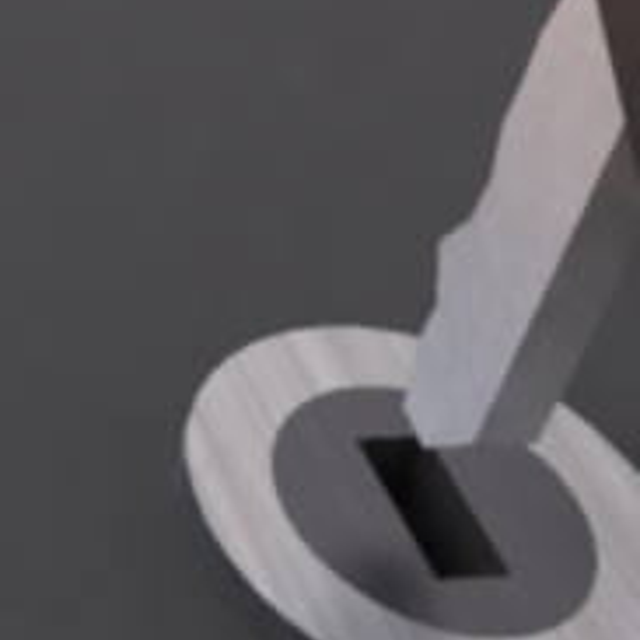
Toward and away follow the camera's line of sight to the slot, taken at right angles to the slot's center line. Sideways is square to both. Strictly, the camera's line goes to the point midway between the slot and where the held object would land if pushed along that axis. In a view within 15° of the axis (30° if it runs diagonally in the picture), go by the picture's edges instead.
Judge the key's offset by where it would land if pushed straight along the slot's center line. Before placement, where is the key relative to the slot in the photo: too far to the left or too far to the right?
It's too far to the left.
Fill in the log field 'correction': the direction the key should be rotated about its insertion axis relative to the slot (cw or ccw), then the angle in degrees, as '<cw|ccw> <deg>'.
ccw 3
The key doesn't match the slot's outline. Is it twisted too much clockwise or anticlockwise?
clockwise
